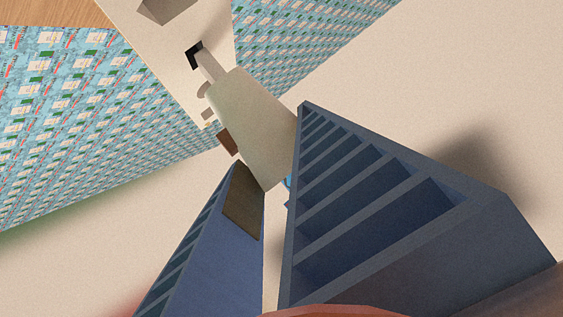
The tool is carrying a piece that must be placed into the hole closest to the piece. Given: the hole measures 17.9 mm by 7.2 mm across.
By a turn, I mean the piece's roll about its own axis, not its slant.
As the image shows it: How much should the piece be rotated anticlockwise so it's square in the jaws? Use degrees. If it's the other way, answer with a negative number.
28

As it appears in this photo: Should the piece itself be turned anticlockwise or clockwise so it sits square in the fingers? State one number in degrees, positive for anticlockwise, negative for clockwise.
28

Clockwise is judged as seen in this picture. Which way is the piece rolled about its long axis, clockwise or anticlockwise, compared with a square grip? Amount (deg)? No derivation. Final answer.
28° clockwise

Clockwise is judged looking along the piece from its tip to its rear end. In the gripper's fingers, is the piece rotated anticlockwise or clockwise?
anticlockwise
